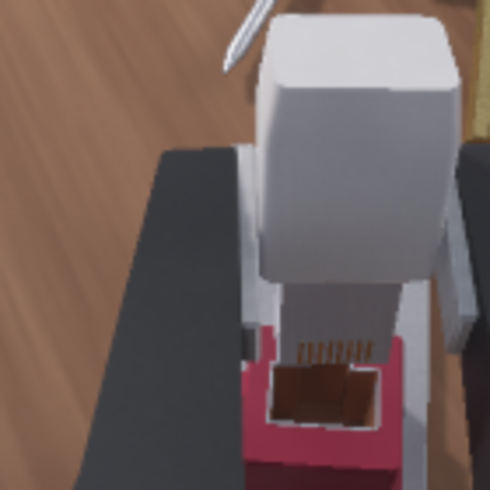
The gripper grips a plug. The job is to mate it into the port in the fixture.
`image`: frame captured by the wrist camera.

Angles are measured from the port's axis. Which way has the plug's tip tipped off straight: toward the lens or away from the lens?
Toward the lens, by 12.4°.
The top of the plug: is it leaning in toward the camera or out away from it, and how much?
Out away from the camera, 12.4 degrees
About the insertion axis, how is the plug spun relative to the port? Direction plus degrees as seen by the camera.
CCW 6.4°
